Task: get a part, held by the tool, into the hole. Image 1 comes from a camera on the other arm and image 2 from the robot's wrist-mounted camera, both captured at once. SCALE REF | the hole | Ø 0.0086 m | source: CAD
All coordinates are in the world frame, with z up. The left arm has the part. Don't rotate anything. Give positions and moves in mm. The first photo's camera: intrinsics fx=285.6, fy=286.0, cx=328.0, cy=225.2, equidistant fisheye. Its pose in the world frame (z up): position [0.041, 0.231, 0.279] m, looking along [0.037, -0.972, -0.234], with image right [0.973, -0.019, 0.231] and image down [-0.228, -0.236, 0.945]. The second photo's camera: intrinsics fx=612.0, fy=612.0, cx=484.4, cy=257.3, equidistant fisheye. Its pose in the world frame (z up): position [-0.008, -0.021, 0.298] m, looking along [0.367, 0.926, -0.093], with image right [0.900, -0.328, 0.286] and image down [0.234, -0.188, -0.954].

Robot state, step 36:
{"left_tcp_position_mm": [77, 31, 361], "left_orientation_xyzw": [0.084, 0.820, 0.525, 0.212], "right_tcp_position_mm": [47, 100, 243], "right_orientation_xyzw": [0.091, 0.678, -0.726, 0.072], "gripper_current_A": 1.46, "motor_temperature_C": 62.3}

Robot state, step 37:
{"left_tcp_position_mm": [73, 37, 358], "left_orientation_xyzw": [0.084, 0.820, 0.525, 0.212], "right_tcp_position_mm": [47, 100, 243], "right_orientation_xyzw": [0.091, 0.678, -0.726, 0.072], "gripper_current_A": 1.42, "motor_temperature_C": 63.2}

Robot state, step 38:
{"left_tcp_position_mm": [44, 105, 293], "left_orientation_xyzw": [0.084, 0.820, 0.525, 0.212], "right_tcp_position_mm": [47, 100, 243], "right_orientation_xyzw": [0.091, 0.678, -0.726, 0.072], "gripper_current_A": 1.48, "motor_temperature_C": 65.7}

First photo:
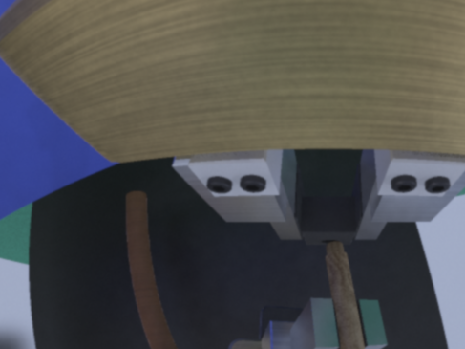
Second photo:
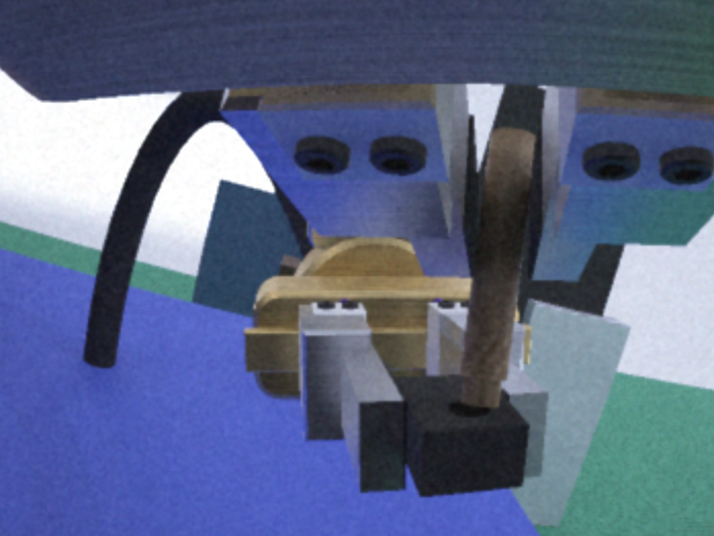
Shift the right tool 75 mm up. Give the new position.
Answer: [47, 100, 318]

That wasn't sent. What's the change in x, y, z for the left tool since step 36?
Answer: [-33, 74, -68]
